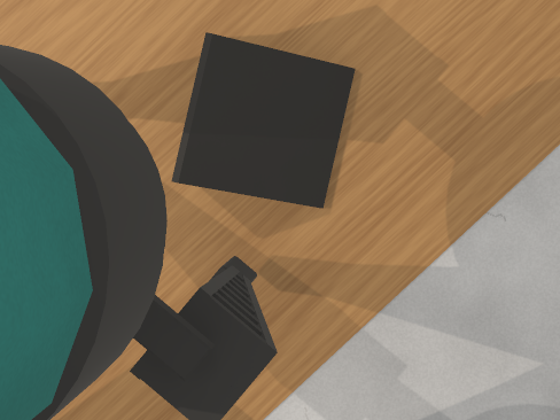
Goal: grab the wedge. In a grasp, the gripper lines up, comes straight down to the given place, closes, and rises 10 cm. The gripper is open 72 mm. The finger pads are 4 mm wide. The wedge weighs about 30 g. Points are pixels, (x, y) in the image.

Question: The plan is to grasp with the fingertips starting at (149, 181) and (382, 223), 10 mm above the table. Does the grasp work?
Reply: No
